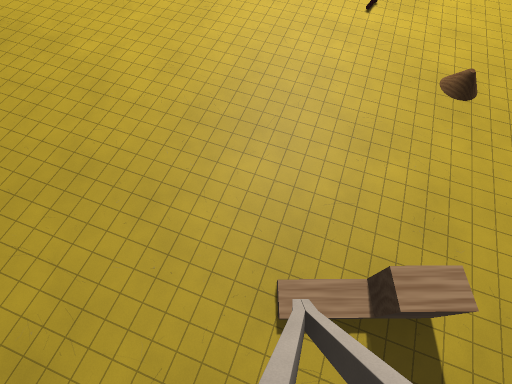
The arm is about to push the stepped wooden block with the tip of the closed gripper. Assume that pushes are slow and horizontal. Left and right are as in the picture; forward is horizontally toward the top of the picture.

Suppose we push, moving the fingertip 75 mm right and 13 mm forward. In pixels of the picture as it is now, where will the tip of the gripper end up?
(420, 286)

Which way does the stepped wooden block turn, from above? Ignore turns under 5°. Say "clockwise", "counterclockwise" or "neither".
neither

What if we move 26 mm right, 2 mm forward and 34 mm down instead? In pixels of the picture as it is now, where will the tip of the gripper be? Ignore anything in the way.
(330, 311)

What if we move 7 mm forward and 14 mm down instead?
(296, 299)

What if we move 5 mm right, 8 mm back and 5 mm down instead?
(308, 325)

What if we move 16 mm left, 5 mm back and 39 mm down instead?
(270, 323)
